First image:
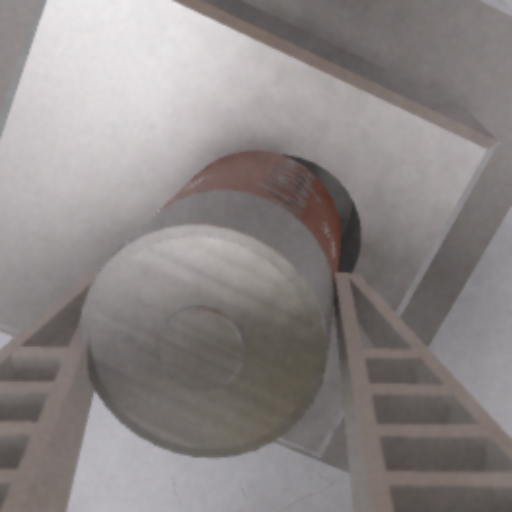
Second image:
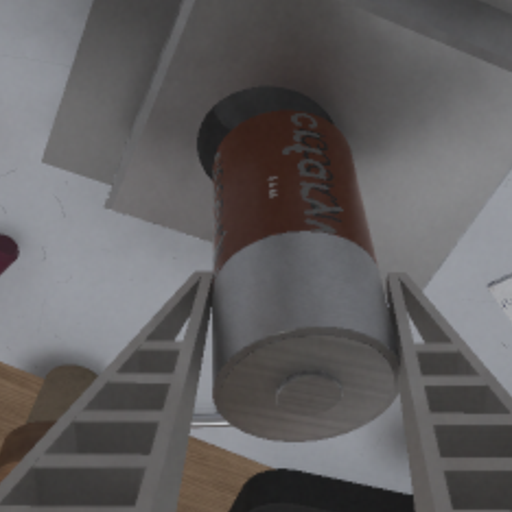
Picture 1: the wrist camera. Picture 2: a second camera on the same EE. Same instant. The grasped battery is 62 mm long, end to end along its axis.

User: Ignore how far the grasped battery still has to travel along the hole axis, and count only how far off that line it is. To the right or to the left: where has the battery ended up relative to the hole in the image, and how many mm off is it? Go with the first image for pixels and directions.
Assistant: To the left, 3.8 mm
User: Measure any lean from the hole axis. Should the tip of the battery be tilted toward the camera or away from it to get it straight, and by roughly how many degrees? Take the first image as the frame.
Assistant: Toward the camera, 4.1°
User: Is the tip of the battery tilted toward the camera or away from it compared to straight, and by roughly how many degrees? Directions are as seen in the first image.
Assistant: Away from the camera, 4.1°
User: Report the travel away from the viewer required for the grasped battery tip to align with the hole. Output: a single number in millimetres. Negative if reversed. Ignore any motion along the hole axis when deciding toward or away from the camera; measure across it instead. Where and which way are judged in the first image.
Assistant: +1.9
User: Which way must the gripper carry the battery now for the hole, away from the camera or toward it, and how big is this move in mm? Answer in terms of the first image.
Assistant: Away from the camera, 1.9 mm.
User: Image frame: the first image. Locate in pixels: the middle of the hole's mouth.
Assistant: (275, 238)
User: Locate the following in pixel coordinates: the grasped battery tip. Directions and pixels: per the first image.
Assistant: (256, 235)
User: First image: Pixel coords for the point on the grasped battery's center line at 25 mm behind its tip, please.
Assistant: (239, 270)
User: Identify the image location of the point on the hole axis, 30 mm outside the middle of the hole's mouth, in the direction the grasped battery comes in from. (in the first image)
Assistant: (272, 295)
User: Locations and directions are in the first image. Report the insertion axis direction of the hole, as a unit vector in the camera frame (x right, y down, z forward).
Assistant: [0.03, -0.39, 0.92]
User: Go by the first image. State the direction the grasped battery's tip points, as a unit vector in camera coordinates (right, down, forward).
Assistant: [0.11, -0.32, 0.94]
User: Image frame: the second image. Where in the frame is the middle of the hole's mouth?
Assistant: (268, 148)
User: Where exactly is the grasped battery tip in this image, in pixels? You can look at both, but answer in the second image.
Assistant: (283, 165)
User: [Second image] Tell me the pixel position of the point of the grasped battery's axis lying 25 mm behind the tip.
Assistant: (291, 240)
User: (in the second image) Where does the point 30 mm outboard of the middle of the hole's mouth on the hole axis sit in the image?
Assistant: (263, 228)
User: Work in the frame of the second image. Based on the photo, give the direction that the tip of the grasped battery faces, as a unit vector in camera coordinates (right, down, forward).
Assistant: [-0.09, -0.58, 0.81]
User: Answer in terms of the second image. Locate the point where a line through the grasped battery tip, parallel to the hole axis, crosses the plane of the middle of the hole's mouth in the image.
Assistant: (283, 155)
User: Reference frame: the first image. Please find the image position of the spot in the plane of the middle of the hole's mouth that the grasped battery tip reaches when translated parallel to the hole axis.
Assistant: (257, 228)
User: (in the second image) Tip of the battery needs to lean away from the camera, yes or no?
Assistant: Yes
